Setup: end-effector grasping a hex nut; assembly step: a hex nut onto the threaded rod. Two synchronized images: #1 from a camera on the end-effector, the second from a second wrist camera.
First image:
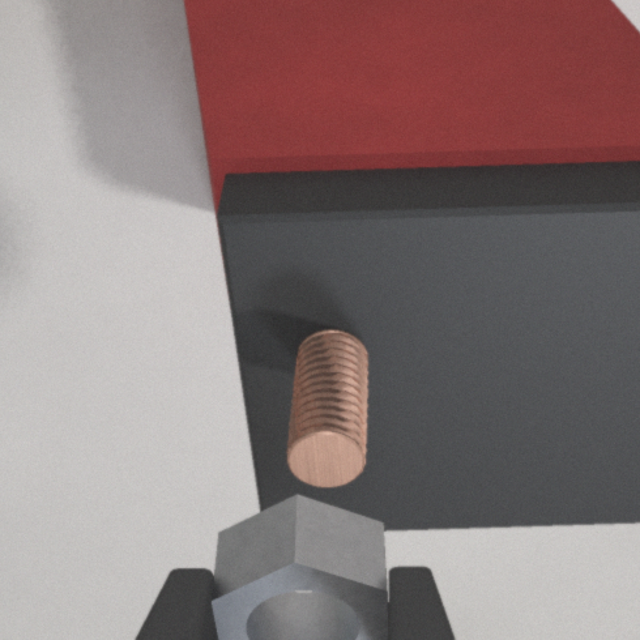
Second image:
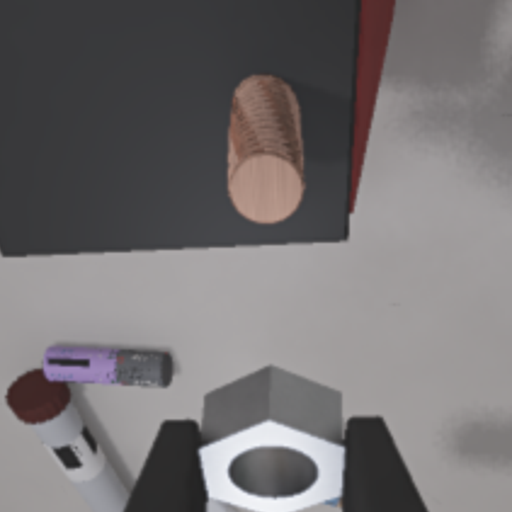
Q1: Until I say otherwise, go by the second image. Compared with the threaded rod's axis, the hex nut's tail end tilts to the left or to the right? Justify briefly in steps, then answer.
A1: Leading end at [274, 417]
10 mm back along its center line: [273, 472]
If it were straight, that would be at [275, 472]
The difference has a component of 2.6 px to the left
At about 7.19 px/mm, that's 2.6 / 7.19 = 0.4 mm
Its tail end leans asin(0.4 / 10) = 2° that way, so its leading end points to the right
Answer: left
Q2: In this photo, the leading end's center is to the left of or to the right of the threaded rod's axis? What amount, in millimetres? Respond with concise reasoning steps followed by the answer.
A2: Leading end at [274, 417], threaded rod at [266, 190]
Gap along the axis ≈ 32.0 mm
Pushed straight on, it lands at [271, 277]
Its miss has a component of 3.3 px to the right
Scale that way ≈ 6.11 px/mm
Offset = 3.3 / 6.11 = 0.5 mm
Answer: 0.5 mm right
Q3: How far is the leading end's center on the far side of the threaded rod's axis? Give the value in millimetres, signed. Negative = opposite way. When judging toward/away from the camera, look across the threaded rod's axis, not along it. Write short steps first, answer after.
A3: The second image: leading end at [274, 417], threaded rod at [266, 190]
The first image: leading end at [305, 557], threaded rod at [326, 461]
Let g be the gap along the axis, d the offset away from the second image's camera, and s the offset to the right in the second image
s ≈ 0.5 mm
In the second image it looks 30.2 mm out along the axis: 0.52 g + 0.85 d = 30.2
In the first image it looks 11.4 mm out along the axis: 0.71 g - 0.7 d + 0.06 s = 11.4
Solving: g = 31.8 mm, d = 16.1 mm
Answer: 16.1
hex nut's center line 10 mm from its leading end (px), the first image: [303, 626]
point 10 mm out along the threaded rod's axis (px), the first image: [322, 511]
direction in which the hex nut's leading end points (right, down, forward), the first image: [-0.06, -0.58, 0.81]
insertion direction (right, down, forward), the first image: [-0.02, -0.58, 0.81]
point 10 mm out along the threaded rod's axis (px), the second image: [267, 230]
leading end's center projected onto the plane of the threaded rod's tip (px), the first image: [318, 380]
